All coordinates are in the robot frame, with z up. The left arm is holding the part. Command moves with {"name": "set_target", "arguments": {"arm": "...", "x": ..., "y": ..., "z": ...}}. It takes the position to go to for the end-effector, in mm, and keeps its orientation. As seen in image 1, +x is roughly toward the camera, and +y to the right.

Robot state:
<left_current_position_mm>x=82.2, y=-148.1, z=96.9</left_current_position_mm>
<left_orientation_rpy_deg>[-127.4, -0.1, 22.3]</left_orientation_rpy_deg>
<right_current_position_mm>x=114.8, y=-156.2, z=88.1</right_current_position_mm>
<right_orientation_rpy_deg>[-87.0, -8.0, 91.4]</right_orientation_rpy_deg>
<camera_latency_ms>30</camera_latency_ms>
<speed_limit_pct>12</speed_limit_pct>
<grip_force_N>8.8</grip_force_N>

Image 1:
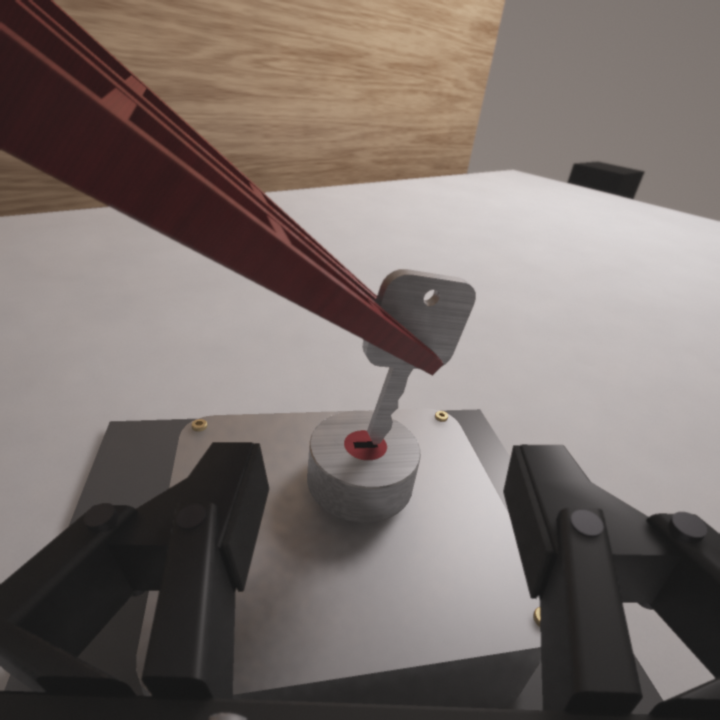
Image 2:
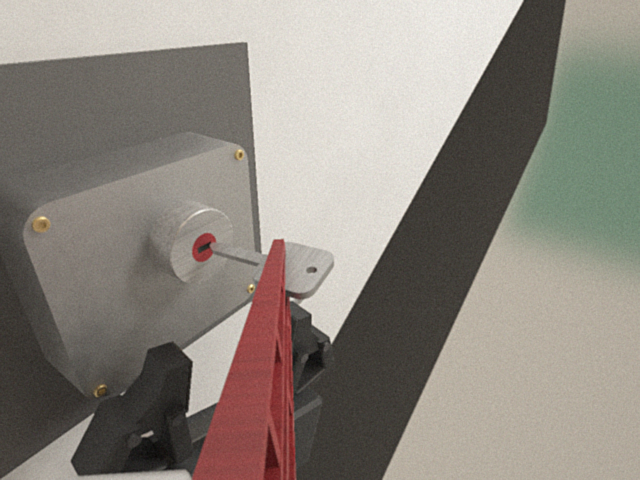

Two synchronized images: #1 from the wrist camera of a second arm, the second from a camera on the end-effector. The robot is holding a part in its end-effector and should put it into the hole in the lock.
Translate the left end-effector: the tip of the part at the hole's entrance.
{"name": "set_target", "arguments": {"arm": "left", "x": 82.7, "y": -150.6, "z": 95.7}}
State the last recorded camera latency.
30 ms
